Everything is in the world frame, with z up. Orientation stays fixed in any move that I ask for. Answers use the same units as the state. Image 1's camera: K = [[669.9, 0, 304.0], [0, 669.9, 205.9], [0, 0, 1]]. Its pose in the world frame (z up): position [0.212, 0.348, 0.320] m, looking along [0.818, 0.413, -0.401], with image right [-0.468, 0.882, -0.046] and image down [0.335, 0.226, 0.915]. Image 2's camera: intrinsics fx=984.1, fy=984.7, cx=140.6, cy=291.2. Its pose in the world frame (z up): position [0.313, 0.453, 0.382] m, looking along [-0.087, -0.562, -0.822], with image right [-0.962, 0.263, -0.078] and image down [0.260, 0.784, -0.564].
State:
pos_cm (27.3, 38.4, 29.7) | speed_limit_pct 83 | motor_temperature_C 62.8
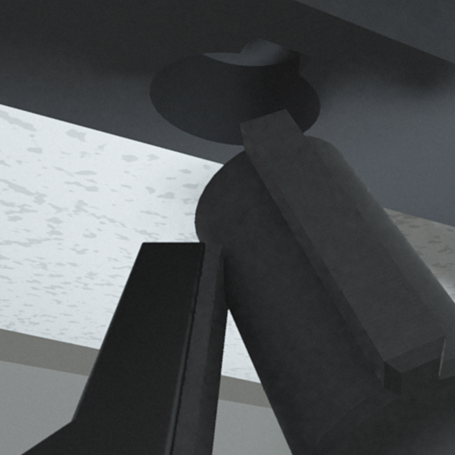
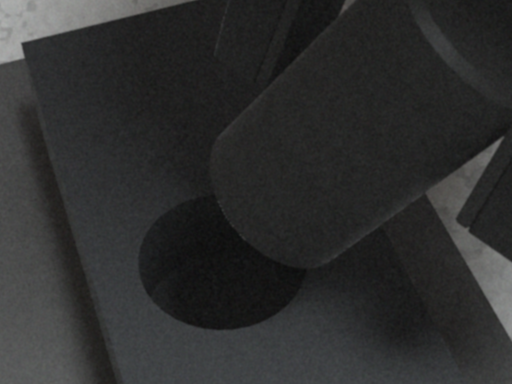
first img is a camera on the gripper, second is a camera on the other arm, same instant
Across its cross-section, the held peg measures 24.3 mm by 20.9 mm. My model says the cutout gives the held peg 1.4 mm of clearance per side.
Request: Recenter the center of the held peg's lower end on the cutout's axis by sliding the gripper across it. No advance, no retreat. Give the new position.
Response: (27.9, 38.0, 29.7)
